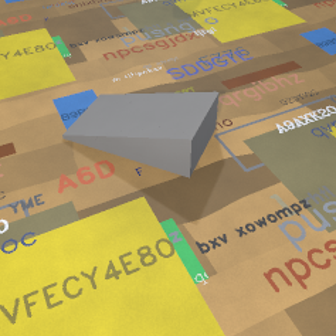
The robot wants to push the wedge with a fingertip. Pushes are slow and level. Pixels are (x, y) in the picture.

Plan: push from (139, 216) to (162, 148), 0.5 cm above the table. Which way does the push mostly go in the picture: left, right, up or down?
up

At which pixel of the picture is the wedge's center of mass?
(156, 126)

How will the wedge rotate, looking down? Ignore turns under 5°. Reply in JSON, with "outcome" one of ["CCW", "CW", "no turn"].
{"outcome": "CCW"}
